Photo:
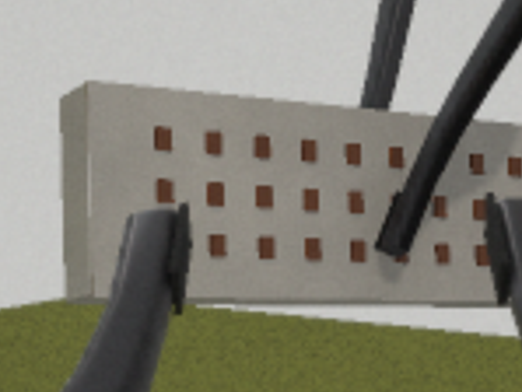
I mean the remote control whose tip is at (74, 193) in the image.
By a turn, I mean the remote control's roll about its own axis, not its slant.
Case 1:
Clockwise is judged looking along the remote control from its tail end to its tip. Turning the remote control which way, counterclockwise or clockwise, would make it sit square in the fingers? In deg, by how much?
counterclockwise, 17°
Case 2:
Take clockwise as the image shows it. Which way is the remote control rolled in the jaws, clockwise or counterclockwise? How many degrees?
counterclockwise, 17°
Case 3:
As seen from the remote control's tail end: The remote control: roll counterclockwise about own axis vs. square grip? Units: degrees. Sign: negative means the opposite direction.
-17
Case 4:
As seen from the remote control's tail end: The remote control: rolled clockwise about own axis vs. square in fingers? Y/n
yes
